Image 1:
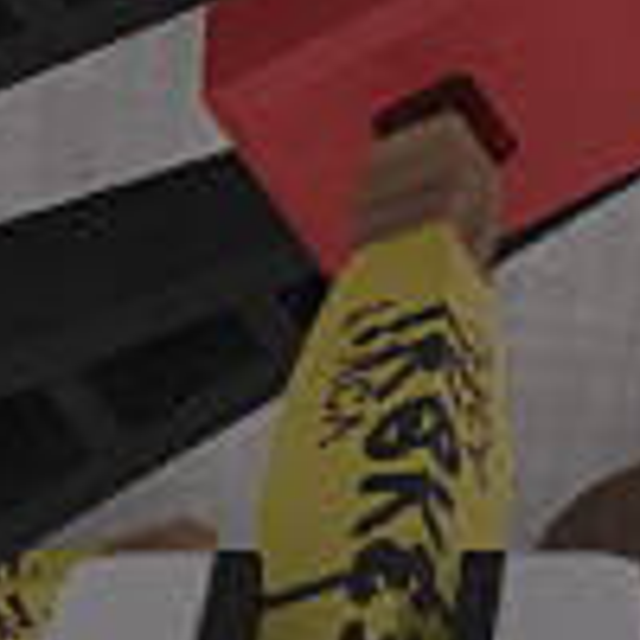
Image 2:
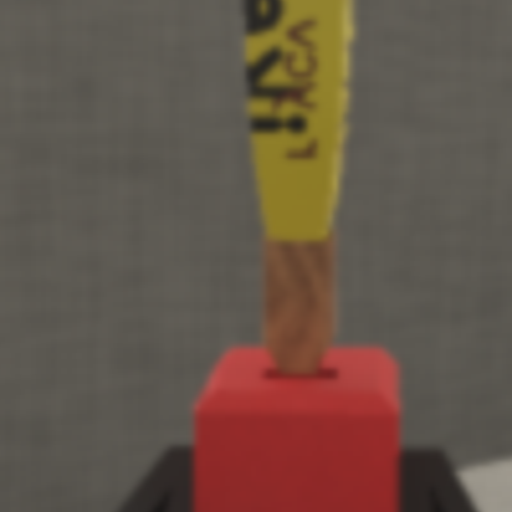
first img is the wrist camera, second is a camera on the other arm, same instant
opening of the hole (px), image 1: (444, 136)
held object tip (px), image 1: (441, 139)
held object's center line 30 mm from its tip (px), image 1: (378, 548)
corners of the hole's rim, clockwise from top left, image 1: (363, 119), (465, 67), (523, 153), (423, 204)
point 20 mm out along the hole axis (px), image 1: (451, 370)
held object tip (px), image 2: (299, 369)
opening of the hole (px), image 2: (300, 373)
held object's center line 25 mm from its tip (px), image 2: (299, 34)
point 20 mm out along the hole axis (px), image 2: (300, 106)
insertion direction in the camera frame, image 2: [-0.01, 0.98, 0.22]
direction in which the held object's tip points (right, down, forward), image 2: [-0.02, 0.94, 0.34]
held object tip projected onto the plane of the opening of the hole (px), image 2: (299, 374)
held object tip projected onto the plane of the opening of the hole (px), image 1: (441, 135)

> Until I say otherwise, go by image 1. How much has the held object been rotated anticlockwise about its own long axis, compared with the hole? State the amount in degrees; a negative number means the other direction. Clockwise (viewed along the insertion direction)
-4

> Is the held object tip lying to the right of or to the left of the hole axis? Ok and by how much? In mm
left, 0.1 mm

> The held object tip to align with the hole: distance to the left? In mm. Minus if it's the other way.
-0.1

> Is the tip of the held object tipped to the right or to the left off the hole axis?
right

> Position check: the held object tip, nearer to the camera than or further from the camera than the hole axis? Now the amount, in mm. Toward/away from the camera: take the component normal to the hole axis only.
0.0 mm

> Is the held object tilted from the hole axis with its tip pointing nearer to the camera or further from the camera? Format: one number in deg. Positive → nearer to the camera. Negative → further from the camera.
+4

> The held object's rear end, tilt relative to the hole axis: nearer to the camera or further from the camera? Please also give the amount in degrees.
further, 4°
